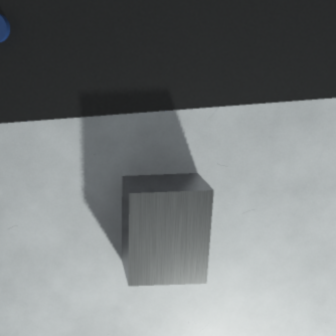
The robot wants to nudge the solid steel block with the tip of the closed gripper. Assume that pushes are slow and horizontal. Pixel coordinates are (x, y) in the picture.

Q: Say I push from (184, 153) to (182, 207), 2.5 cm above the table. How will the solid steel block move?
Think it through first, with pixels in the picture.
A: In the picture, it goes mostly down.
The center of mass is at (163, 228).
The push's line passes right of the center of mass.
Pushing down, right of the center of mass, turns it clockwise.
Answer: It slides, and turns clockwise by about 5° (seen from above).
